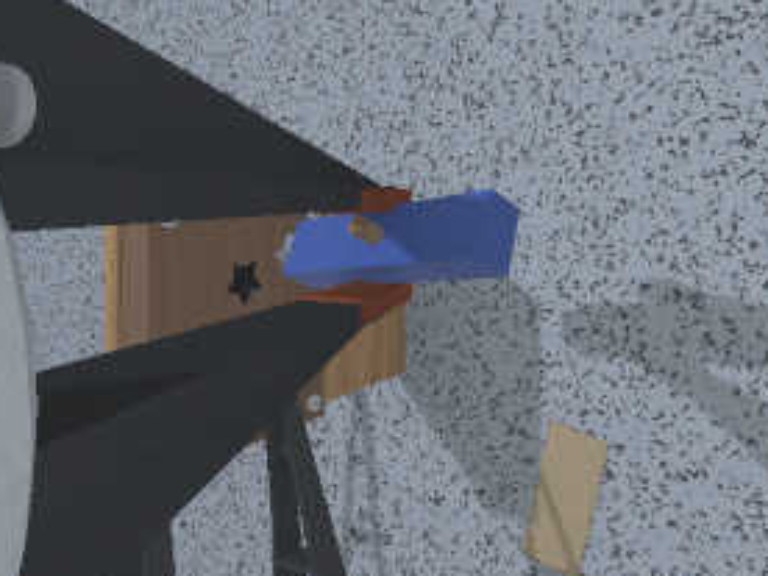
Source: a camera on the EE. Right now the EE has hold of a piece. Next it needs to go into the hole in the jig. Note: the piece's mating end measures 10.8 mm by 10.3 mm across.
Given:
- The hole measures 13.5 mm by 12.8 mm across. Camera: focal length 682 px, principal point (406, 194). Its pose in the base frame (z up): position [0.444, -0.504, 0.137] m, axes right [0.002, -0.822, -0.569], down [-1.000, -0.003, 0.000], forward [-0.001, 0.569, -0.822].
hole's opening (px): (244, 281)
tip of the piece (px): (290, 256)
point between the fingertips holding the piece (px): (387, 244)
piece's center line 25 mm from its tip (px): (353, 249)
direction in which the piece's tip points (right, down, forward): [-0.70, 0.13, 0.70]
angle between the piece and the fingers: 65 degrees
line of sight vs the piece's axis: 36 degrees
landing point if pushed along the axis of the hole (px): (241, 252)

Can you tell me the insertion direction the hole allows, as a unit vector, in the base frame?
[0.00, 1.00, 0.00]

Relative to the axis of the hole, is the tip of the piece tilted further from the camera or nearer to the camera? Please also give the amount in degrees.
11 degrees further

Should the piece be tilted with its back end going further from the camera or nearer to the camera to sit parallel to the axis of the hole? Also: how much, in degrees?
11 degrees further

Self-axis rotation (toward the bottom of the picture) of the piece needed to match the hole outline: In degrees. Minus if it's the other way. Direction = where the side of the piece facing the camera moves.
27

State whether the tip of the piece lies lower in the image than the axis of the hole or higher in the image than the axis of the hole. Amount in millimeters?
7.8 mm higher

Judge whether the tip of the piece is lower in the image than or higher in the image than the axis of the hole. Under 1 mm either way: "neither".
higher

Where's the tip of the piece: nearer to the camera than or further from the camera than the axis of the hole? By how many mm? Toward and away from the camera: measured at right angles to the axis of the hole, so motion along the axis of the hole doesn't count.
2.3 mm nearer

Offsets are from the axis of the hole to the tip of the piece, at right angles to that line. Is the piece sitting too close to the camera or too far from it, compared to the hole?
Too close

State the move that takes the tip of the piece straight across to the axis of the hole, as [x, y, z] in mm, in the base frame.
[-8.1, 0.0, -1.1]

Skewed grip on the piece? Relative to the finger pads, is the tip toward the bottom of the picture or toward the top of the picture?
down

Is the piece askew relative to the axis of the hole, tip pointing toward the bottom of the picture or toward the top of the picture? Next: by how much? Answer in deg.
6 degrees down

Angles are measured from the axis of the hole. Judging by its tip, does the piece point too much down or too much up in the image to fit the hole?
down
